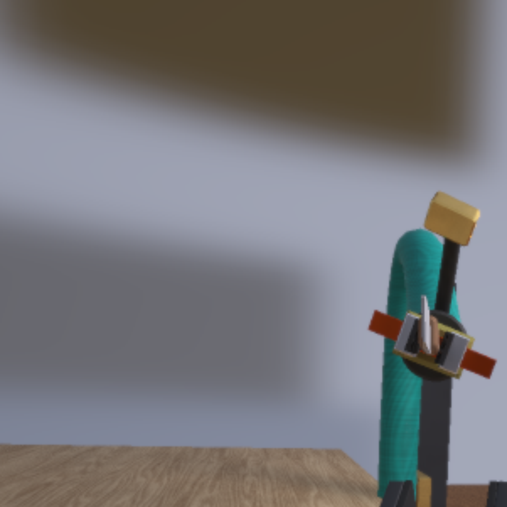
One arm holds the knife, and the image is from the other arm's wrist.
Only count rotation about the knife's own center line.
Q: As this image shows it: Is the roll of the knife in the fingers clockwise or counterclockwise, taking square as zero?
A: counterclockwise
